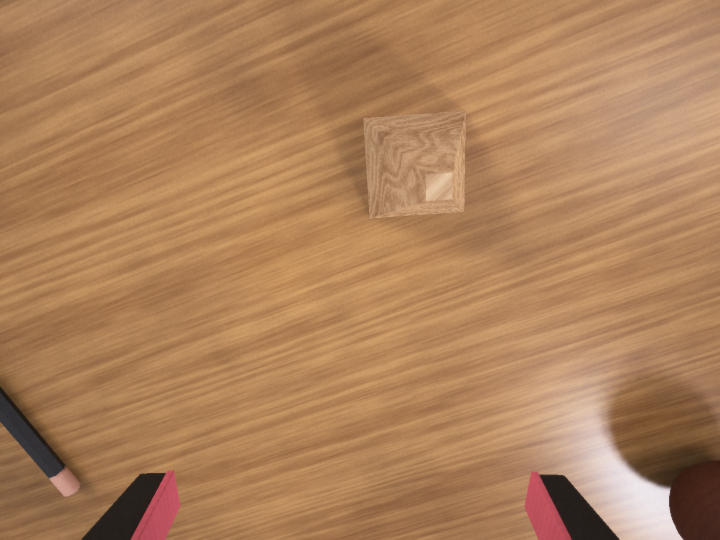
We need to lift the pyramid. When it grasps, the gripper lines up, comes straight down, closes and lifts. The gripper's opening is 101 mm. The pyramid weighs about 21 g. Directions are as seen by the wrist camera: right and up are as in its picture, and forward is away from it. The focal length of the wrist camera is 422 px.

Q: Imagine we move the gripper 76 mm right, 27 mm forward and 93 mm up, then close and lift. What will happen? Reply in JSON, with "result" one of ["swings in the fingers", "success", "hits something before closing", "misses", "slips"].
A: {"result": "hits something before closing"}
